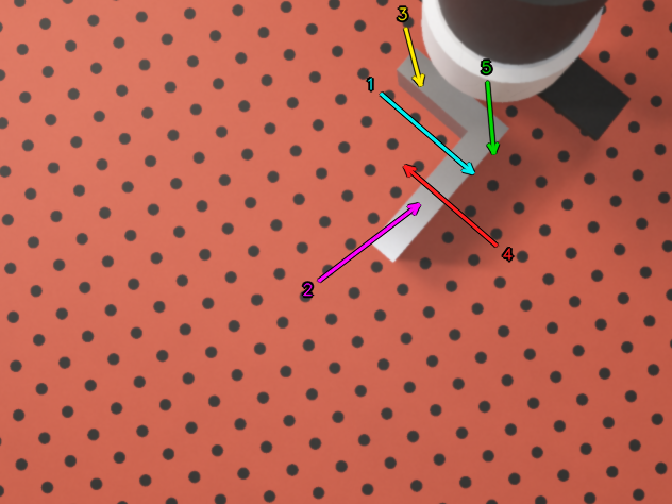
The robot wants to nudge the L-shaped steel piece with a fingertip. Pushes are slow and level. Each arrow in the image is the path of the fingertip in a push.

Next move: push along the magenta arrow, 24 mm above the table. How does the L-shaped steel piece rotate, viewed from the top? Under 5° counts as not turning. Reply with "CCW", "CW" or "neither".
CCW
